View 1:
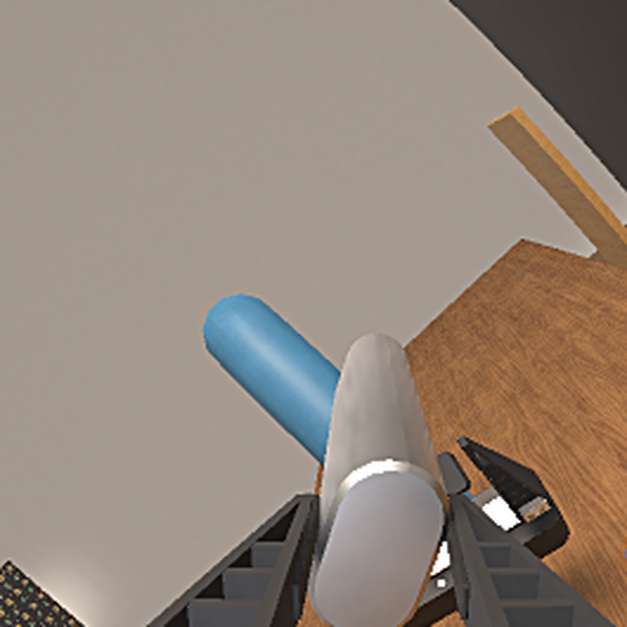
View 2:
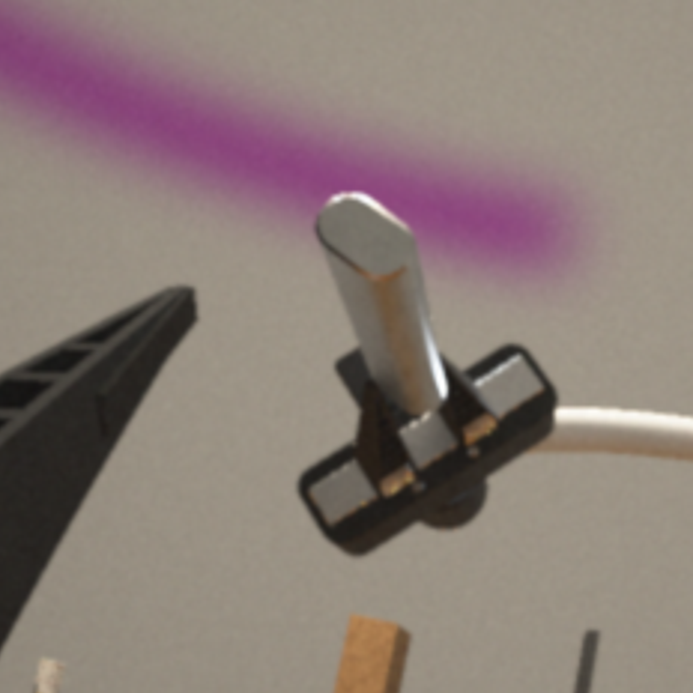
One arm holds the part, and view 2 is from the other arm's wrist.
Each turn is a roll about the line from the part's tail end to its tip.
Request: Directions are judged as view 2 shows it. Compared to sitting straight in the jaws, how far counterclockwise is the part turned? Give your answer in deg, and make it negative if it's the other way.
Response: +18
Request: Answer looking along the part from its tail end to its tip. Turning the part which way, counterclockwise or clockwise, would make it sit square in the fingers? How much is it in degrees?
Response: counterclockwise, 18°
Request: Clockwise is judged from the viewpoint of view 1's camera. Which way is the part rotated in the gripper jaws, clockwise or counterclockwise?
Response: clockwise
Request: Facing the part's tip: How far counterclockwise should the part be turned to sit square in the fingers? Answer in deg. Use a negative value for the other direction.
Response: -18
